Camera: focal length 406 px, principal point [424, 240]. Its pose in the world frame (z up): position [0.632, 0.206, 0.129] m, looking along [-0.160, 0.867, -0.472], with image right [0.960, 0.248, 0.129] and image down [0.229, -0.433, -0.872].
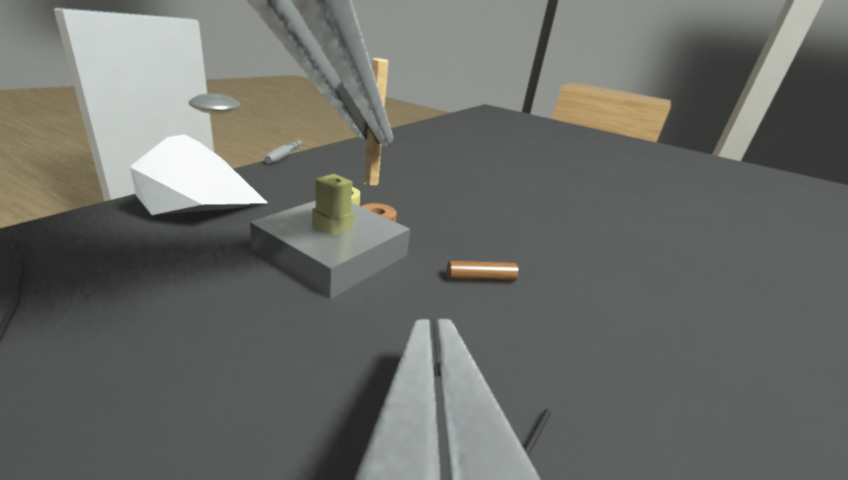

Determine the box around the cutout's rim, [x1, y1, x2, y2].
[326, 177, 341, 182]
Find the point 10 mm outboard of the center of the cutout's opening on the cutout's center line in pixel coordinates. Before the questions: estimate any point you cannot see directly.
[334, 162]
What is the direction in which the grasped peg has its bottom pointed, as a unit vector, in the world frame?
[0.00, 0.00, -1.00]
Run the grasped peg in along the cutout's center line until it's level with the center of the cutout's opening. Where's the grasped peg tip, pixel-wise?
[370, 198]
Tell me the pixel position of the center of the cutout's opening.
[334, 180]
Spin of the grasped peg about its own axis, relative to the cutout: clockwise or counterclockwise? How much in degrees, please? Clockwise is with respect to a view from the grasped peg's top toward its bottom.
Can't tell exactly from this view: probably between 28° clockwise and 4° counterclockwise. A closer look or another angle would help.
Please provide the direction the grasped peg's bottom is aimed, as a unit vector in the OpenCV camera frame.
[-0.13, 0.87, 0.47]
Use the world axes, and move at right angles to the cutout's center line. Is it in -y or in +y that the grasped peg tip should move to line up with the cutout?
+y
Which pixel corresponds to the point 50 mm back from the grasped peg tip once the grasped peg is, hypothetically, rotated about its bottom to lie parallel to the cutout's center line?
[379, 76]
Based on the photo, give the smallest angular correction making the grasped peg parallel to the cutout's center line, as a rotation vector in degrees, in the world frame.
[0, 0, 0]
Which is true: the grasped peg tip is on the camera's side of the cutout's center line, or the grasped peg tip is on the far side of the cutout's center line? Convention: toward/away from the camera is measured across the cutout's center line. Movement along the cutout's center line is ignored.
camera's side
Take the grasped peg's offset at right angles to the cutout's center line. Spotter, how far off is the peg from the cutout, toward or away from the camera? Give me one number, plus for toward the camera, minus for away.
+21.0 mm
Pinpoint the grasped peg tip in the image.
[371, 183]
